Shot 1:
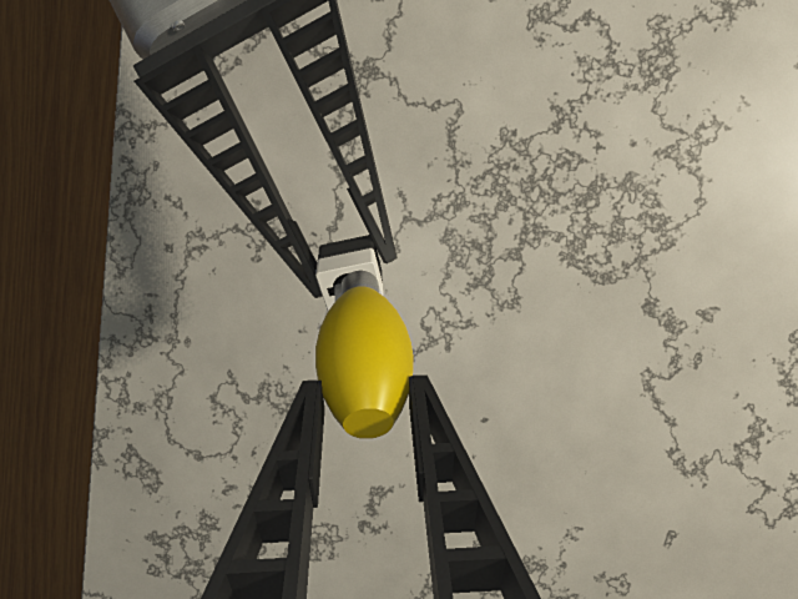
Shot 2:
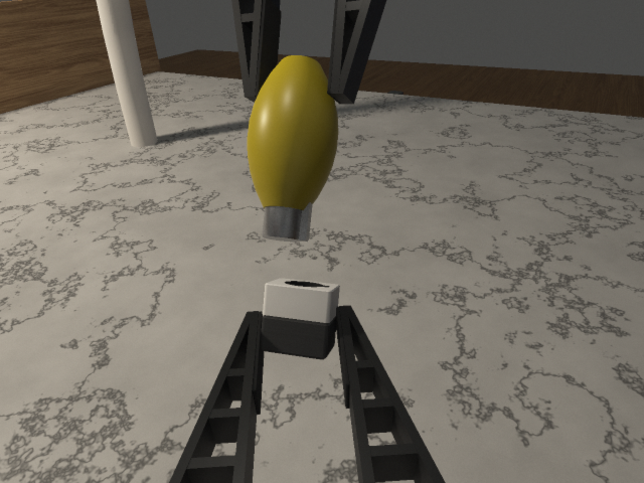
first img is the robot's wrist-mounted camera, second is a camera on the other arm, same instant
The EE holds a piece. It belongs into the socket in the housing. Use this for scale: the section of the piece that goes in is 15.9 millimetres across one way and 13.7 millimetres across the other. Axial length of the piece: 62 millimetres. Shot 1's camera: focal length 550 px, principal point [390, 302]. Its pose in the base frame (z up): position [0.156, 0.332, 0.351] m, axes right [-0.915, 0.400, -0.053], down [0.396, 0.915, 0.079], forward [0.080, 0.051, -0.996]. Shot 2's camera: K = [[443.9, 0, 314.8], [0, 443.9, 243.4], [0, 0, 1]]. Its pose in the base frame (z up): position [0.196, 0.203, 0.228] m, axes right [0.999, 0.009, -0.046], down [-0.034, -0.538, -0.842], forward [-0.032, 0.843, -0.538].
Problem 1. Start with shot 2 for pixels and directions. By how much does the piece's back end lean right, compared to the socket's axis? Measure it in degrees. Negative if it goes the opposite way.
1.4
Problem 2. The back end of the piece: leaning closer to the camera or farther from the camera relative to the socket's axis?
farther
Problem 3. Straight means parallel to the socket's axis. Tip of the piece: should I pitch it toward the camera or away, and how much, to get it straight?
Away, 7.5°
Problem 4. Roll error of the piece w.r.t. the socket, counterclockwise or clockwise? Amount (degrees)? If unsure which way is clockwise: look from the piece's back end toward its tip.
clockwise, 3.2°
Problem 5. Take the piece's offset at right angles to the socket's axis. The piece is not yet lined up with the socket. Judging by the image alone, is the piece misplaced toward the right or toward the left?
Toward the left
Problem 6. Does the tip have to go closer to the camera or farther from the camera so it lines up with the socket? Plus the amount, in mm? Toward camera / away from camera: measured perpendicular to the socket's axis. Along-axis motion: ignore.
farther, 8.9 mm
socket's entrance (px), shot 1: [350, 287]
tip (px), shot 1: [359, 284]
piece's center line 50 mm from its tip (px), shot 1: [366, 391]
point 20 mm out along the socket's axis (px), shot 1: [349, 317]
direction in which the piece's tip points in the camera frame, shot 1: [-0.08, -0.67, 0.73]
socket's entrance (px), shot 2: [304, 283]
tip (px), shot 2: [281, 239]
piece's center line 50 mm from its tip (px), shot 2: [297, 98]
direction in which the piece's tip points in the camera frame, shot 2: [-0.10, 0.99, -0.09]
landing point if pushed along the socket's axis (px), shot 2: [277, 285]
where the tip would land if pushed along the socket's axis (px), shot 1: [359, 262]
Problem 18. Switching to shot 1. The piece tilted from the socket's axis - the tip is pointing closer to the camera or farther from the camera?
closer
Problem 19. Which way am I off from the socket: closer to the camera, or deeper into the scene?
Closer to the camera.
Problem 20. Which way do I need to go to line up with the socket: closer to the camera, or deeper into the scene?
Deeper into the scene.
